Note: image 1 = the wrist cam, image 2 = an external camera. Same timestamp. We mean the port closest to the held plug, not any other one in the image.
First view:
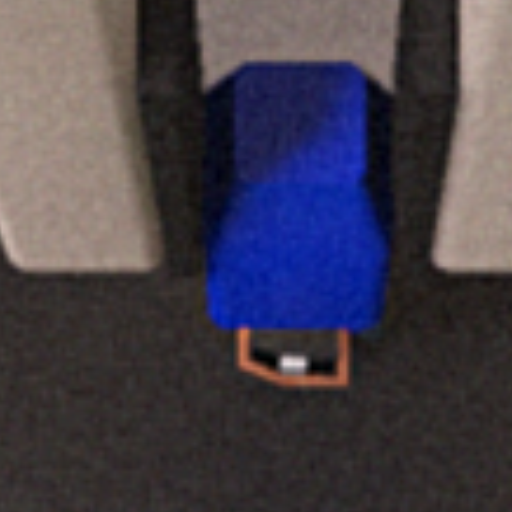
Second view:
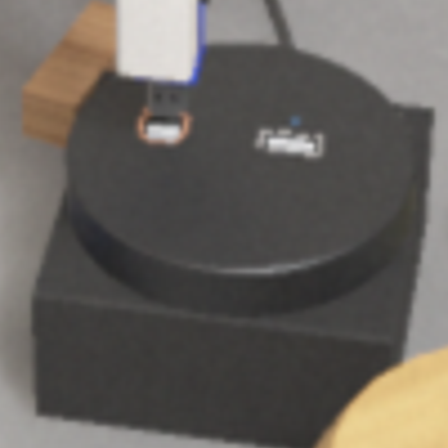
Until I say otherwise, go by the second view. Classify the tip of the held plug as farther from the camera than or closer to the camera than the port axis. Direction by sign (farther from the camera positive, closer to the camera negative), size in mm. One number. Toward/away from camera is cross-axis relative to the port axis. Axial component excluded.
-0.1
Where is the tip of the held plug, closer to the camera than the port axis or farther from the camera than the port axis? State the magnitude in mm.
0.1 mm closer
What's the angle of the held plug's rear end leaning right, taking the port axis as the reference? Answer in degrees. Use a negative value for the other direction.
-1
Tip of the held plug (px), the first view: [294, 314]
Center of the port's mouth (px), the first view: [294, 329]
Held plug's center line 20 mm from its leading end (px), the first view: [297, 197]
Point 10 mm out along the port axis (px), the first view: [293, 279]
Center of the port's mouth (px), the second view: [162, 127]
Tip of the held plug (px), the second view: [168, 107]
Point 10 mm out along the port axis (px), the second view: [162, 91]
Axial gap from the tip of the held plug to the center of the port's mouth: 5.7 mm
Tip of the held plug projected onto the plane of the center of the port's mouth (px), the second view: [168, 127]
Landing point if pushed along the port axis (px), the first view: [294, 341]
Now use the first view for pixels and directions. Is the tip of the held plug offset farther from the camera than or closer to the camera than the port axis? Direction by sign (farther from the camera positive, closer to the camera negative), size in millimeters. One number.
-1.2
